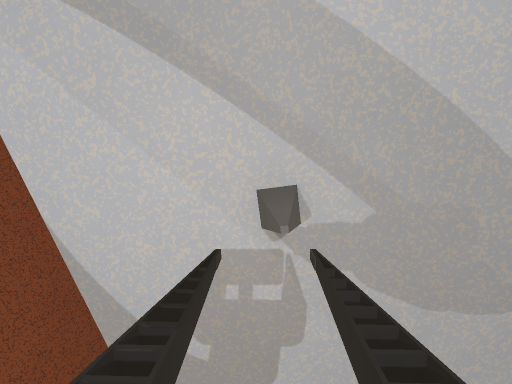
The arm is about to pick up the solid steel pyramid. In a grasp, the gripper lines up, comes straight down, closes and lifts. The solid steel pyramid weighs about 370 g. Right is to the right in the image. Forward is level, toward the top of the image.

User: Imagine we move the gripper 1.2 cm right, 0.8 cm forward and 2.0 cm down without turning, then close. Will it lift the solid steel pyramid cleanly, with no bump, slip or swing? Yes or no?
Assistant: No

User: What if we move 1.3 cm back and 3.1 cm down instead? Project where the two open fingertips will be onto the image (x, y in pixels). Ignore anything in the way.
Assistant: (229, 251) and (301, 251)

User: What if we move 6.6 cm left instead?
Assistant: (122, 252) and (208, 252)

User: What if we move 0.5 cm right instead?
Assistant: (229, 254) and (318, 254)

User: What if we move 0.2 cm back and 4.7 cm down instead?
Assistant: (231, 230) and (298, 230)
